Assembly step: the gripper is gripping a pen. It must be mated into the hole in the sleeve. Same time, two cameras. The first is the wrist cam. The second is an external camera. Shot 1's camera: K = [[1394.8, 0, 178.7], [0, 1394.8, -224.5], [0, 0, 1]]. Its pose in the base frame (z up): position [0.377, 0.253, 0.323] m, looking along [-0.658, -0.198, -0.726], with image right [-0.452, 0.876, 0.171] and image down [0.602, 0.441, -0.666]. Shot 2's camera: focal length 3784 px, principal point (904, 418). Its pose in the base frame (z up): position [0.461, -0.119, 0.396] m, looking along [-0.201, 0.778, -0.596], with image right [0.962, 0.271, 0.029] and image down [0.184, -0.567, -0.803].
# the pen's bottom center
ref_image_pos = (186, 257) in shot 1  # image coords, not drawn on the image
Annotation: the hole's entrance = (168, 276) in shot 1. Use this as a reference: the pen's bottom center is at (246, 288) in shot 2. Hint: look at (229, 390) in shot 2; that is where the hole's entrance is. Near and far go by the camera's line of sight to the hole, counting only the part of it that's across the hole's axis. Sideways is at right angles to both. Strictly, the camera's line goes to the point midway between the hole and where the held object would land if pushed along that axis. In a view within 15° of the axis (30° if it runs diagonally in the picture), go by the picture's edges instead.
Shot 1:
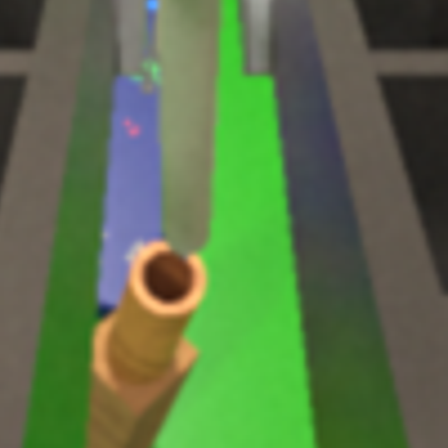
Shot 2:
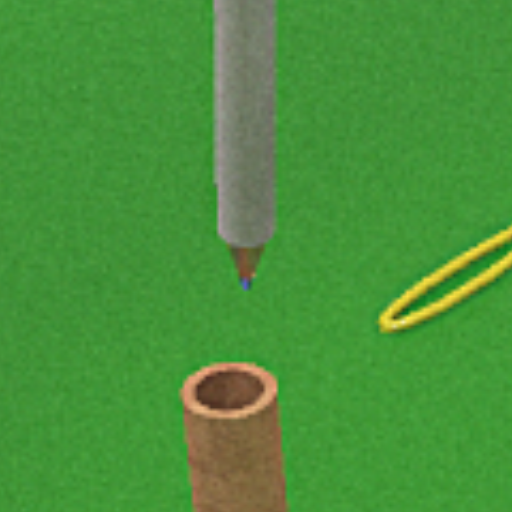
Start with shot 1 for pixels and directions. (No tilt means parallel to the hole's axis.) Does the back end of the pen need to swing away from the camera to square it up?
Yes
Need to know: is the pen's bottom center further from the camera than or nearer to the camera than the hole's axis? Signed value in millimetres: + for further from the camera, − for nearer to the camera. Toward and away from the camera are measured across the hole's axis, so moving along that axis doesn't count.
-3.0
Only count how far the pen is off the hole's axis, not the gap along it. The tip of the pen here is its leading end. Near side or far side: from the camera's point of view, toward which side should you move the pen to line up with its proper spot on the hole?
Far side
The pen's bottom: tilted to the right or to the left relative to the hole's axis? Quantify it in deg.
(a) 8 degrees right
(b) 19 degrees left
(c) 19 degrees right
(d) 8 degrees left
a
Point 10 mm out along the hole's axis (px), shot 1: (178, 251)
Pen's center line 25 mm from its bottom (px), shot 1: (187, 192)
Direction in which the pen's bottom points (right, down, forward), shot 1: [0.00, 0.63, 0.78]
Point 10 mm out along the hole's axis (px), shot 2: (223, 327)
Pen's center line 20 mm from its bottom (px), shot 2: (245, 172)
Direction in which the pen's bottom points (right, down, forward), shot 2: [-0.12, 0.69, 0.71]
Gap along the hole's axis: 15.5 mm
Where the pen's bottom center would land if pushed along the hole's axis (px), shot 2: (255, 386)
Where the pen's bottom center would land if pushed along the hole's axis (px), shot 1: (169, 297)
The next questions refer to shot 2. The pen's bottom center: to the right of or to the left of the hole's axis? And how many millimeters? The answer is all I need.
3.4 mm right
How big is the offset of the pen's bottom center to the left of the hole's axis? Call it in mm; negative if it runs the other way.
-3.4
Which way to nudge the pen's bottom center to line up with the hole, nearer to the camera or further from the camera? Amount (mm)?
0.3 mm nearer
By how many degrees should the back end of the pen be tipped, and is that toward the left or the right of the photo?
3°, toward the left.
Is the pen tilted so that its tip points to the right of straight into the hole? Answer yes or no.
no
